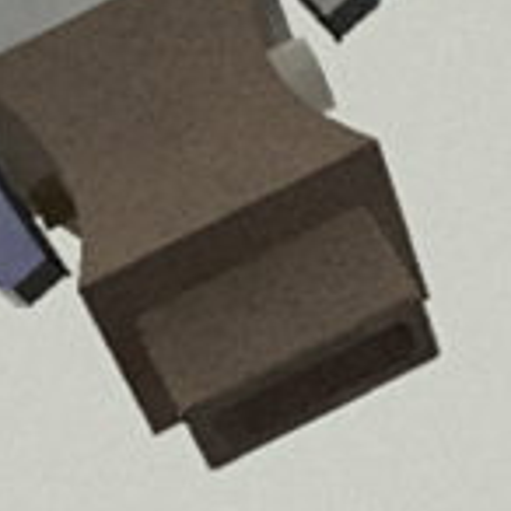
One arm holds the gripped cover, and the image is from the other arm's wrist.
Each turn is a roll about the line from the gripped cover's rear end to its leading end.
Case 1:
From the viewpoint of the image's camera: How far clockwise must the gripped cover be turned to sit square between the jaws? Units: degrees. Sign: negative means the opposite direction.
-14

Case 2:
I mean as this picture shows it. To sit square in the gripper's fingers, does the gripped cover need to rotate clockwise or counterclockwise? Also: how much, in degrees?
counterclockwise, 14°
